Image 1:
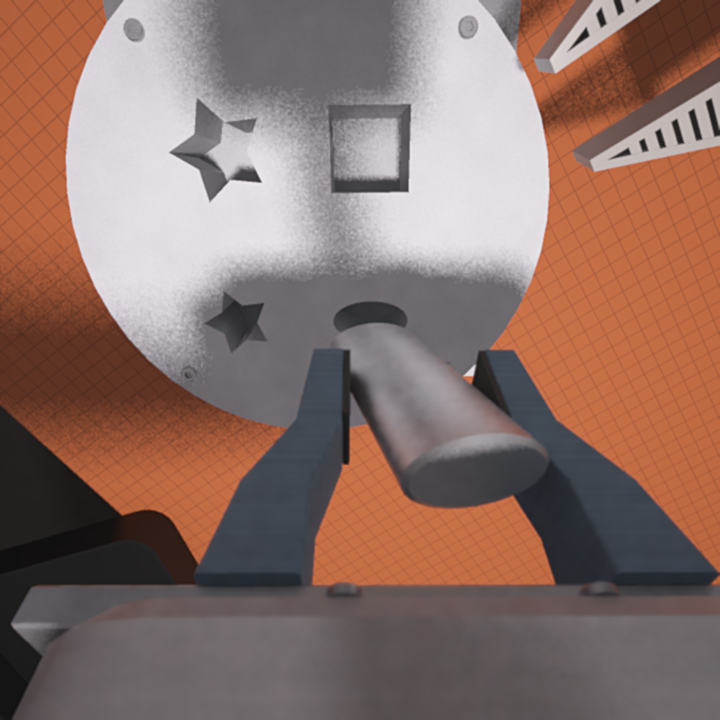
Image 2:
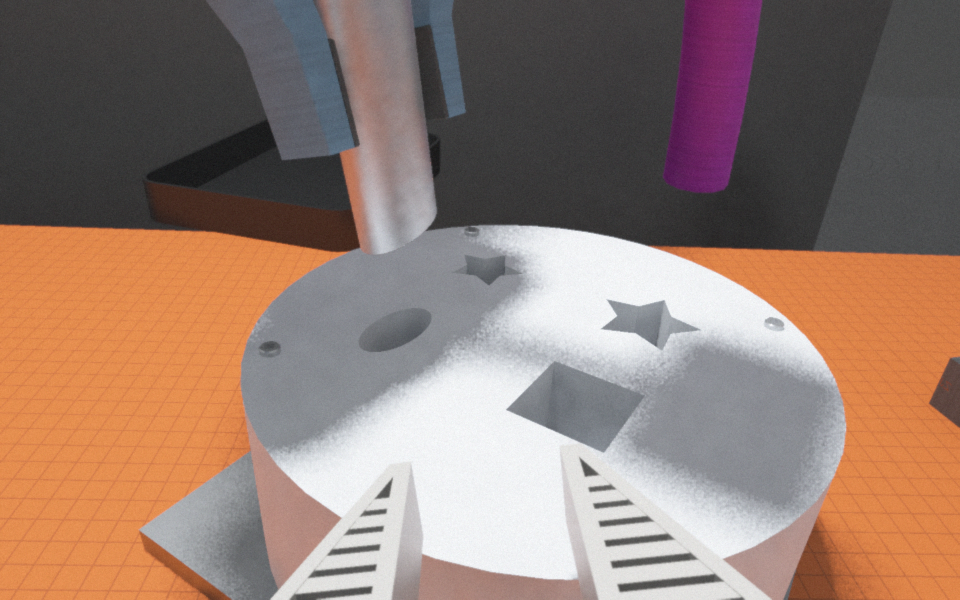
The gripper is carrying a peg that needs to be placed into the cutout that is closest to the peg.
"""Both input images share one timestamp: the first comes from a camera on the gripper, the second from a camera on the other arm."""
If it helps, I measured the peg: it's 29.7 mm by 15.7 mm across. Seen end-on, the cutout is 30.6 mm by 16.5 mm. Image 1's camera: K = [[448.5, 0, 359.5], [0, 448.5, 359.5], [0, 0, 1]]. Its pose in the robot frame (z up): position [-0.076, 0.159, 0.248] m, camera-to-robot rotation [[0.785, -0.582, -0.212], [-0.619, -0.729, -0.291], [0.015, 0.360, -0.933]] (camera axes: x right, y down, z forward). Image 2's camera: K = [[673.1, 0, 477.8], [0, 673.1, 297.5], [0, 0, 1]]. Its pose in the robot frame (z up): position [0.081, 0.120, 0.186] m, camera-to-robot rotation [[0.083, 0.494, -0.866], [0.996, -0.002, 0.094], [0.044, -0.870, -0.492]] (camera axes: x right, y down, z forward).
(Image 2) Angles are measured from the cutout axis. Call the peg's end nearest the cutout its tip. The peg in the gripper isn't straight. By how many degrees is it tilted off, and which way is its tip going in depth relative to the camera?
10°, tip away from the camera

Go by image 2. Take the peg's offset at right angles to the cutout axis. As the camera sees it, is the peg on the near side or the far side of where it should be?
the near side

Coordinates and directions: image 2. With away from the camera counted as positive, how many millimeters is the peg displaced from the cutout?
-0.7 mm

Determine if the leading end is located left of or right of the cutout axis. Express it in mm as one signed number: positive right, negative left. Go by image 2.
+1.6

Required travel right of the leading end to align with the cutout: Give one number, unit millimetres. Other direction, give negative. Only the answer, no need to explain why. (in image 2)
-1.6

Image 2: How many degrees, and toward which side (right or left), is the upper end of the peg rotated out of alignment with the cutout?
7° to the left
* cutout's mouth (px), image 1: [370, 321]
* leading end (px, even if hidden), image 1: [372, 344]
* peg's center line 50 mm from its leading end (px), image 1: [426, 410]
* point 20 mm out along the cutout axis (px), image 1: [372, 336]
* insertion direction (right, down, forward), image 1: [-0.02, -0.36, 0.93]
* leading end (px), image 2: [400, 230]
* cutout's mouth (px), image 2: [396, 328]
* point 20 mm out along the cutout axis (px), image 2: [395, 273]
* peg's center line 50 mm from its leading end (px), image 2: [371, 61]
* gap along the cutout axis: 34.5 mm
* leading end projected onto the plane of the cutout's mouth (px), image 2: [401, 329]
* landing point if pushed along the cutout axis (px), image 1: [369, 317]

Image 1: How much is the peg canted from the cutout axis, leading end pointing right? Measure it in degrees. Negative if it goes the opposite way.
-12

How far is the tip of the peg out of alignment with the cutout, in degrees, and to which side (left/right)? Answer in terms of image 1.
12 degrees, left

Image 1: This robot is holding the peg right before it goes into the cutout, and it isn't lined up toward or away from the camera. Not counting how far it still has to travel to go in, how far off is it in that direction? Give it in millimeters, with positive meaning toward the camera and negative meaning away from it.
+1.8 mm
